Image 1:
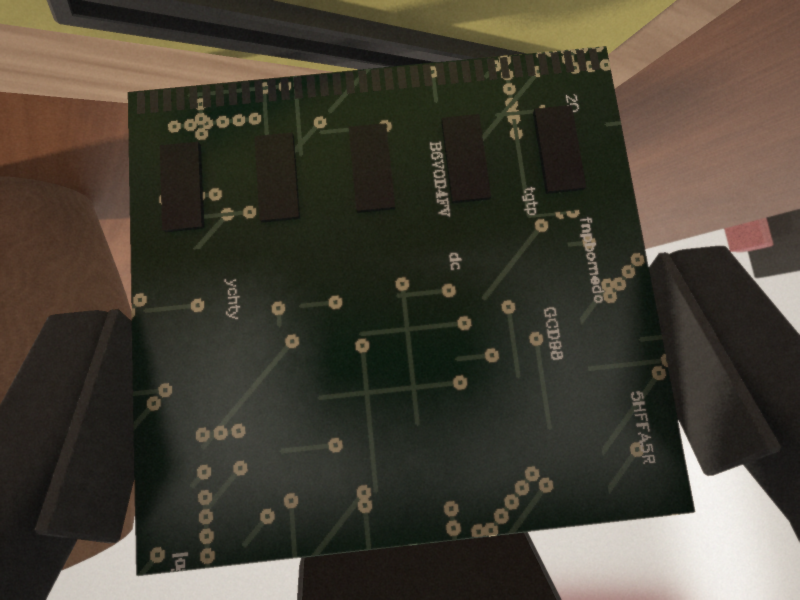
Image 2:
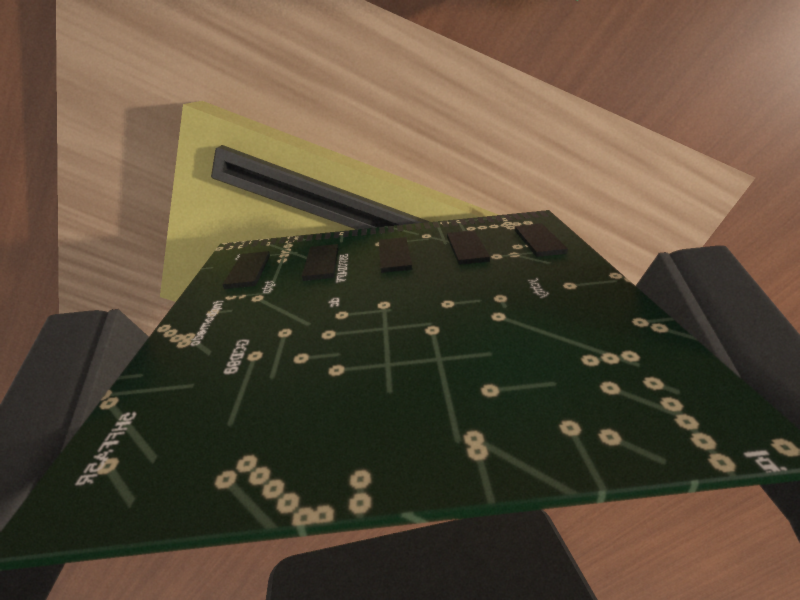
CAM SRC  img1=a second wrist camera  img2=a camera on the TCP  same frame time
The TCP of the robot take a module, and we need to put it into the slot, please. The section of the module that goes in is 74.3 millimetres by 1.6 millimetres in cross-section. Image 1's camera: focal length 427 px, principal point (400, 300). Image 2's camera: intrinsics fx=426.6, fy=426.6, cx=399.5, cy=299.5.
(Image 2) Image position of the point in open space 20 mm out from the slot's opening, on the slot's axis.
(383, 260)
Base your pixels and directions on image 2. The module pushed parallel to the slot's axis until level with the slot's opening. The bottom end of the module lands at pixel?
(386, 225)
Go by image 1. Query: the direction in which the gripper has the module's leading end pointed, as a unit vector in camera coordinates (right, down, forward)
[-0.11, -0.98, 0.14]
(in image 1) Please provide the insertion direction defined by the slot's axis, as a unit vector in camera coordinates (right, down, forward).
[-0.17, -0.98, 0.11]
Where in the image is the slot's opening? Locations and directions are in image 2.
(386, 225)
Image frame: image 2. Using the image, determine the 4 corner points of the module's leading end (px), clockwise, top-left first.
(227, 242), (541, 210), (541, 217), (229, 248)
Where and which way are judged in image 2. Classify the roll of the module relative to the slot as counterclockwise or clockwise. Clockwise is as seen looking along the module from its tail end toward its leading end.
counterclockwise
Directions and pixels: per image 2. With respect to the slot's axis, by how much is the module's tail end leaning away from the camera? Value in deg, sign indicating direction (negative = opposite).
1.0
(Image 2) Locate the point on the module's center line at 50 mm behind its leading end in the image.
(401, 373)
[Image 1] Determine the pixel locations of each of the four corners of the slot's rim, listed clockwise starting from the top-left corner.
(77, 0), (544, 81), (535, 89), (81, 16)
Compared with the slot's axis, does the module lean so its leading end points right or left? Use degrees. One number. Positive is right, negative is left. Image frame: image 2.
-3.9
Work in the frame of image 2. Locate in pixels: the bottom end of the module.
(385, 229)
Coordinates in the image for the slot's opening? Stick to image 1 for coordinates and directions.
(366, 56)
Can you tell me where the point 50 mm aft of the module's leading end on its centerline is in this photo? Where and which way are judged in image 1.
(403, 396)
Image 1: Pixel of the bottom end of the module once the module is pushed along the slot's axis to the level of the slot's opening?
(366, 56)
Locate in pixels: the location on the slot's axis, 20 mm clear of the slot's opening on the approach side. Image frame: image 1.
(387, 177)
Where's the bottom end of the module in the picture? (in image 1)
(369, 71)
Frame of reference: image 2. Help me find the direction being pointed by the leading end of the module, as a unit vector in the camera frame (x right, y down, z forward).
[-0.07, -0.50, 0.86]
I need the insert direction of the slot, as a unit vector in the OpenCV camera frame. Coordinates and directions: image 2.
[0.00, -0.48, 0.87]
